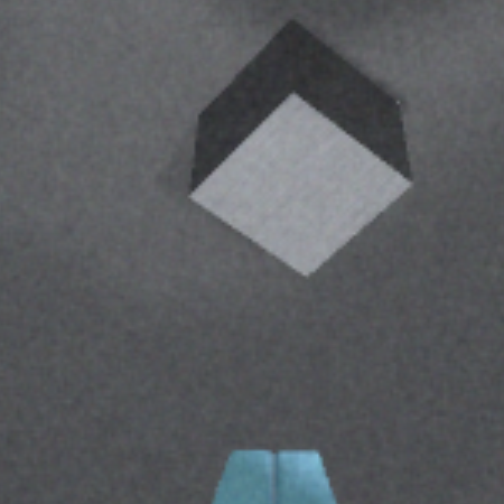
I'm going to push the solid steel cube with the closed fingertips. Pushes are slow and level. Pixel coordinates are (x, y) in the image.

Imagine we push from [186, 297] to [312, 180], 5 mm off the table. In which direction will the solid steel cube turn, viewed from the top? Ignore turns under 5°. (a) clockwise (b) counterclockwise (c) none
b
